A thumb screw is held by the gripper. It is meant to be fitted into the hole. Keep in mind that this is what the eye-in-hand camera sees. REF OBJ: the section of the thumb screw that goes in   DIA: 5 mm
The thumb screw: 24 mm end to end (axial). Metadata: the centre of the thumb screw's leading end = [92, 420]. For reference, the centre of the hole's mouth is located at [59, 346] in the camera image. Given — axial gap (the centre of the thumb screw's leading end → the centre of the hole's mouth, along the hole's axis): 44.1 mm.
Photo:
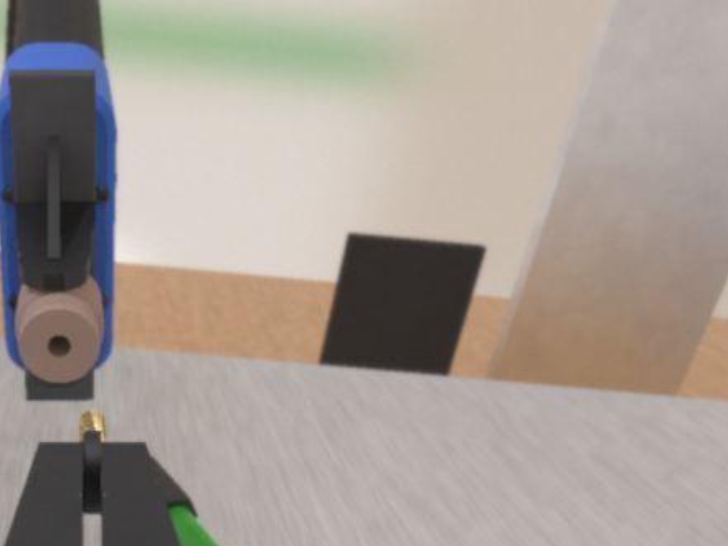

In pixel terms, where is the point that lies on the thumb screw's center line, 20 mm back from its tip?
[92, 478]
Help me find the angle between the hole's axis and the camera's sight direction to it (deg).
22.4°
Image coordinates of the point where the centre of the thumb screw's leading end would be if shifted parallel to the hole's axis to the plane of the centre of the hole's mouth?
[87, 335]
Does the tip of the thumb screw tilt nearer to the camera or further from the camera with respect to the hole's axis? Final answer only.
Nearer
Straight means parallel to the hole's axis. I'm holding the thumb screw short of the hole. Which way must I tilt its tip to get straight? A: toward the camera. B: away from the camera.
B
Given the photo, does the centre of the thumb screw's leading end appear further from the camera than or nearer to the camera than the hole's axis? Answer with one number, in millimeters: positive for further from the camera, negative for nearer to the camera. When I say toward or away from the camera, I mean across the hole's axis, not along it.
-2.8
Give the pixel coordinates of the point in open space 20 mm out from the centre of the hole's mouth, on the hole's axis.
[58, 381]
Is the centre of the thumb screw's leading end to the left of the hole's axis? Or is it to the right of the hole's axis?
Right
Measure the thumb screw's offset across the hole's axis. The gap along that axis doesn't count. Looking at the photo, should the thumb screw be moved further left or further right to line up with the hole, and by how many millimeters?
Further left, 6.8 mm
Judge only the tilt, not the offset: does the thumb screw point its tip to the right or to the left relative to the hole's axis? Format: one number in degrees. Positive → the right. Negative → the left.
1.5
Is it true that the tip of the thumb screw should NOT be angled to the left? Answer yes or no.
no
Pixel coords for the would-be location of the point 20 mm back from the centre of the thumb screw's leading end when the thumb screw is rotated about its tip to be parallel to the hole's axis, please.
[95, 474]
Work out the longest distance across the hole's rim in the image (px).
24 px
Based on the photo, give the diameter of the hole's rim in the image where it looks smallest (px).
22 px
